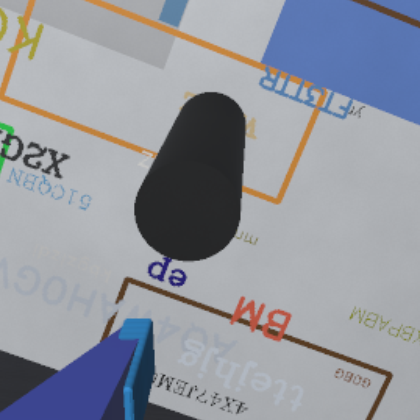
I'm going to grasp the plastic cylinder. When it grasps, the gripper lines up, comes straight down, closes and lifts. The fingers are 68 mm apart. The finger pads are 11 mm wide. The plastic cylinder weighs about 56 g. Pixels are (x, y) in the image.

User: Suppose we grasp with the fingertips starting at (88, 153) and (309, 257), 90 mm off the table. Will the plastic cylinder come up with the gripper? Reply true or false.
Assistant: true
